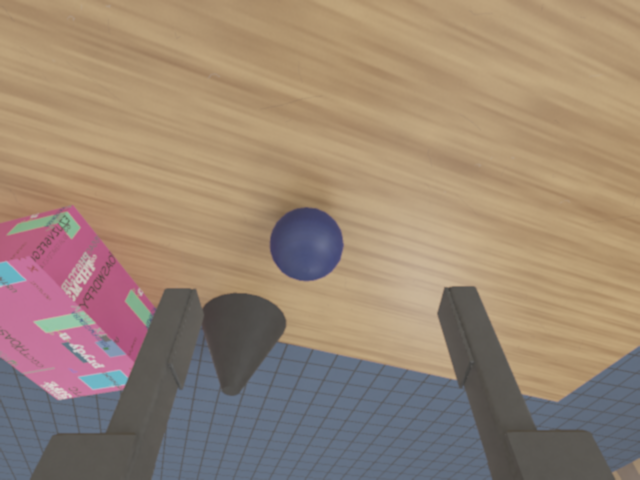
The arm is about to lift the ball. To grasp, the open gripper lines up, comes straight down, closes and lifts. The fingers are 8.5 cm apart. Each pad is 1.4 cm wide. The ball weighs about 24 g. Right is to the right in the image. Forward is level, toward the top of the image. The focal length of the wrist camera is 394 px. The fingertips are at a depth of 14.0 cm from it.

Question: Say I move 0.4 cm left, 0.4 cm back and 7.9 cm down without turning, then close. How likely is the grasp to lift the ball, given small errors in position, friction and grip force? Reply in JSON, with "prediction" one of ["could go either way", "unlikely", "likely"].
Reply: {"prediction": "unlikely"}

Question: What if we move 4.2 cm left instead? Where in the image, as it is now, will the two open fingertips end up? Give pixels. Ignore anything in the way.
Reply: [82, 302] and [322, 300]

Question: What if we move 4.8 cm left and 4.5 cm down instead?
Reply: [116, 225] and [308, 223]

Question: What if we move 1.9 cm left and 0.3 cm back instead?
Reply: [147, 307] and [385, 306]

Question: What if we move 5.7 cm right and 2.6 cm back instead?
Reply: [357, 345] and [571, 344]

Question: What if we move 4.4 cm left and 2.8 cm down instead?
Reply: [109, 250] and [317, 248]

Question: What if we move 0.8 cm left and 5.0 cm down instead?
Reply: [209, 218] and [396, 217]
